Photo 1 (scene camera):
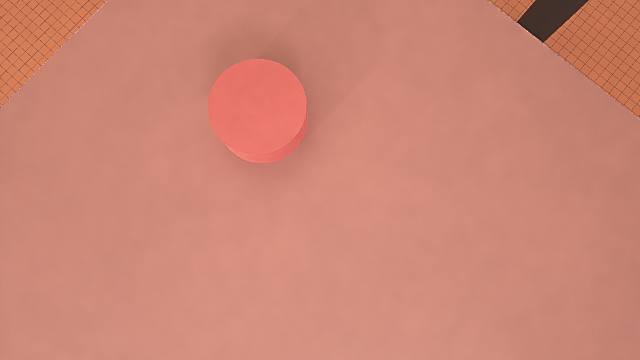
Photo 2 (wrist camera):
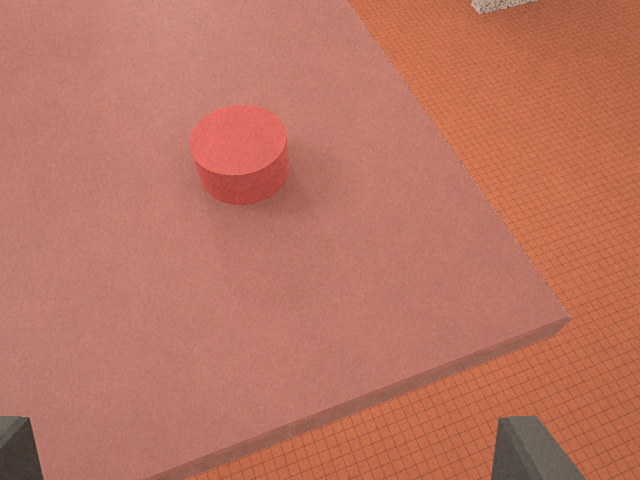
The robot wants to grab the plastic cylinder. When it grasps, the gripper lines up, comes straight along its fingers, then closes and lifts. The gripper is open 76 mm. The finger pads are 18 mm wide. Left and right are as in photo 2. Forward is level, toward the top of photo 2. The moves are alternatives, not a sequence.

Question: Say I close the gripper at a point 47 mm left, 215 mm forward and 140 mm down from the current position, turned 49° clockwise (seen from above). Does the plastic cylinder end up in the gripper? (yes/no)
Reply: yes

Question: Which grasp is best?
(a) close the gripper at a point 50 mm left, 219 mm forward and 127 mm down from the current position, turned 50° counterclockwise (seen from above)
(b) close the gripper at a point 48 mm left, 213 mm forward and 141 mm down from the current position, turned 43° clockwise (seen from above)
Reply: (b)
